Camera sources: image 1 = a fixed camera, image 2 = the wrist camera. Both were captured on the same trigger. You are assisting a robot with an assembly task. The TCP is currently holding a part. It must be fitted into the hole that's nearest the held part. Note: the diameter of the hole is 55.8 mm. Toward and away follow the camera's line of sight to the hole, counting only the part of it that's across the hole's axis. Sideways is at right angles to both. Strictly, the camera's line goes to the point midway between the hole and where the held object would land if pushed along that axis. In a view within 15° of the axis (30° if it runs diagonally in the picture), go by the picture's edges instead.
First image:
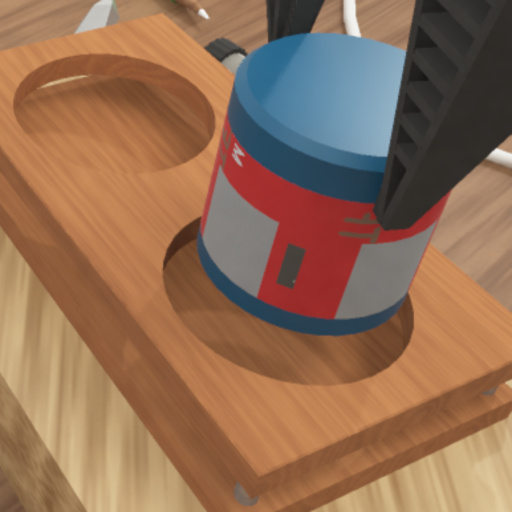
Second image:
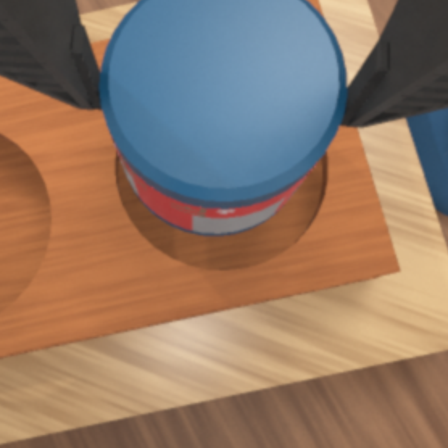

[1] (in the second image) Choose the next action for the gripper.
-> It's lined up and straight, so slide it straight in.
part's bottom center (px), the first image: (298, 264)
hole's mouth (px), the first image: (286, 287)
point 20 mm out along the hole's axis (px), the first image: (307, 222)
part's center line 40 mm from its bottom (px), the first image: (344, 122)
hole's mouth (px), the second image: (220, 164)
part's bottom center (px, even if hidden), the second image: (212, 148)
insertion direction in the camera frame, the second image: [0.07, 0.23, 0.97]
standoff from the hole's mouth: 5 mm
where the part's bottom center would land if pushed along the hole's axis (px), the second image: (212, 153)
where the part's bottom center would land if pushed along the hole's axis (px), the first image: (293, 278)
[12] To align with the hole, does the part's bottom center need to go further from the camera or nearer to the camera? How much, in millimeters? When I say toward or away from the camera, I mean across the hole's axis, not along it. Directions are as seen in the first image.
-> nearer, 4 mm
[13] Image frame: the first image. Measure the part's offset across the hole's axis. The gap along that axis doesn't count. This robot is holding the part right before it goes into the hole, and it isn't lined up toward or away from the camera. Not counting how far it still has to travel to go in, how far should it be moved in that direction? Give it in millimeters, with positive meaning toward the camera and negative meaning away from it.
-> +4 mm
